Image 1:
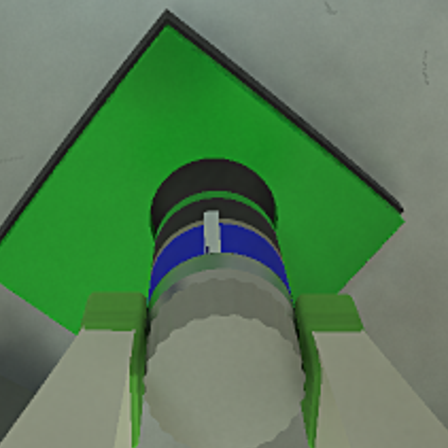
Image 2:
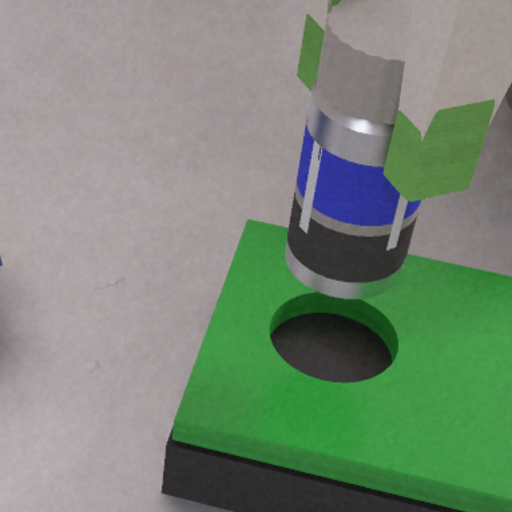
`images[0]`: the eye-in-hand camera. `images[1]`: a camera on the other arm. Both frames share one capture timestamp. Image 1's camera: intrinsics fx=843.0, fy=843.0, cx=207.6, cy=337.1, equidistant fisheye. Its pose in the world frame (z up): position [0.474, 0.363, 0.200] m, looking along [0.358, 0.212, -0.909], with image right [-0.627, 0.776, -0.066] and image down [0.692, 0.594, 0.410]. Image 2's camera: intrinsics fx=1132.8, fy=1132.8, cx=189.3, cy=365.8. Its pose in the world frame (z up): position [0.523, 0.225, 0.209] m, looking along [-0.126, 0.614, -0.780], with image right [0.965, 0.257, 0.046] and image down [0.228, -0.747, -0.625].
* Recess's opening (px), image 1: (213, 219)
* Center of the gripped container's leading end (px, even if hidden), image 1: (216, 245)
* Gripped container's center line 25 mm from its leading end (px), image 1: (219, 300)
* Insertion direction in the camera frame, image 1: [-0.01, -0.47, 0.88]
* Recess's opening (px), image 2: (333, 335)
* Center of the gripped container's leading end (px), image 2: (341, 266)
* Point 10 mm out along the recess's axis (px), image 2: (341, 301)
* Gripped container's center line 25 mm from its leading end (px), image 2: (363, 164)
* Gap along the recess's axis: 19.9 mm
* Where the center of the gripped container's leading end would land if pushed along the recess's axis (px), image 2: (326, 337)
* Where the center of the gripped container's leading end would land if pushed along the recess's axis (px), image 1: (214, 211)

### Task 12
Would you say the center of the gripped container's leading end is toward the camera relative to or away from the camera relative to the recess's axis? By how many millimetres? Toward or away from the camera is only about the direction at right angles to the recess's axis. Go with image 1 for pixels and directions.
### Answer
1.8 mm toward

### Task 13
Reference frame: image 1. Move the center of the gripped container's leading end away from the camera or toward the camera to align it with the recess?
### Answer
Away

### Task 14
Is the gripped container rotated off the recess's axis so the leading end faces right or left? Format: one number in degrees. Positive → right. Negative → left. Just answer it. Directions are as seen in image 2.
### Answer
0
